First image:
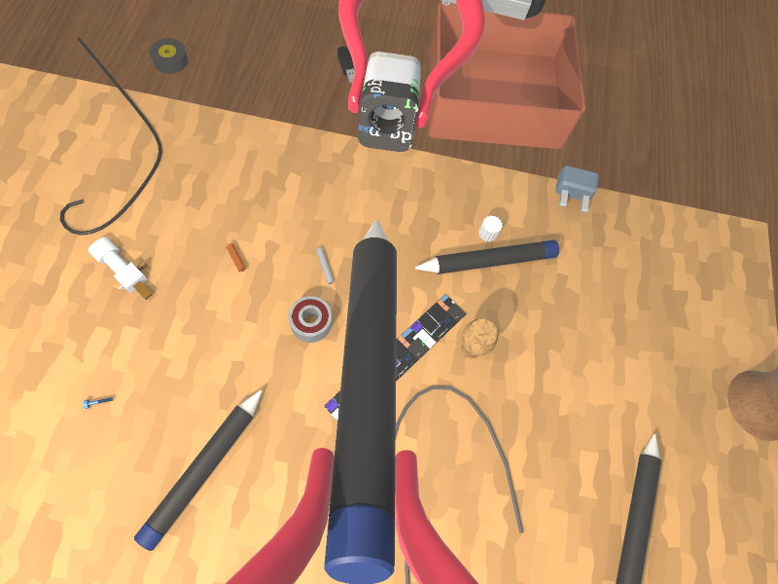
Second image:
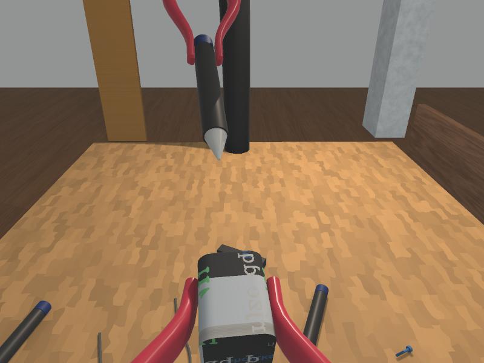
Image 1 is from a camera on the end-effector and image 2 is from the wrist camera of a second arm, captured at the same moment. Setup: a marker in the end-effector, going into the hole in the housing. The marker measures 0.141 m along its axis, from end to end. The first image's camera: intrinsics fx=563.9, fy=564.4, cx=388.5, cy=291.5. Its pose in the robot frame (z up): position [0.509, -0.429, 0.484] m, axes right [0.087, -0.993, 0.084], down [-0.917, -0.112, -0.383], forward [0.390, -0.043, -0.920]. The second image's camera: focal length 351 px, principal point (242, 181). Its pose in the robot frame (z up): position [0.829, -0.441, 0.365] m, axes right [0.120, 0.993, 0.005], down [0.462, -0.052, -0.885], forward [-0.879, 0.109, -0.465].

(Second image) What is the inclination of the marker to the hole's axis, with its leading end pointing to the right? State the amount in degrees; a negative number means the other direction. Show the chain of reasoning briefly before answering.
Leading end at (218, 159)
50 mm back along its center line: (211, 108)
If it were straight, that would be at (215, 118)
The difference has a component of 2.2 px to the left
At about 1.39 px/mm, that's 2.2 / 1.39 = 1.6 mm
Its rear end leans asin(1.6 / 50) = 2° that way, so its leading end points to the right
Answer: 2
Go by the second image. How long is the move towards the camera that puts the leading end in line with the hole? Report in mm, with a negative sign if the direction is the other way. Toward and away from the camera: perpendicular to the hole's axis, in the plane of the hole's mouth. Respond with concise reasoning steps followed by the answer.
The second image: leading end at (218, 159), hole at (230, 269)
The first image: leading end at (376, 221), hole at (387, 121)
Let g be the gap along the axis, d the offset away from the second image's camera, and s the offset to the right in the second image
s ≈ -0.3 mm
In the second image it looks 66.4 mm out along the axis: 0.82 g - 0.57 d = 66.4
In the first image it looks 40.9 mm out along the axis: 0.6 g + 0.8 d - 0.05 s = 40.9
Solving: g = 76.6 mm, d = -6.3 mm
Answer: -6.3
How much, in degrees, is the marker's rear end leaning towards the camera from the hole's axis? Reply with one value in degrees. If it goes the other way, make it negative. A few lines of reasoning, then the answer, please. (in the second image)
Leading end at (218, 159)
50 mm back along its center line: (211, 108)
If it were straight, that would be at (215, 118)
The difference has a component of 10.0 px nearer to the camera
At about 1.23 px/mm, that's 10.0 / 1.23 = 8.1 mm
Its rear end leans asin(8.1 / 50) = 9° that way, so its leading end points further from the camera
Answer: 9
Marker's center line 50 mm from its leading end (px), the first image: (372, 307)
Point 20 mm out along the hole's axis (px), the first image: (383, 146)
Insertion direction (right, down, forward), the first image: [0.07, -0.80, 0.59]
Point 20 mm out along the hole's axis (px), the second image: (226, 236)
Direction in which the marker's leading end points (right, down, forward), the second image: [0.14, 0.76, -0.63]
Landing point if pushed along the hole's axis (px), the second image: (228, 260)
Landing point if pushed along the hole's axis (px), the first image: (389, 110)
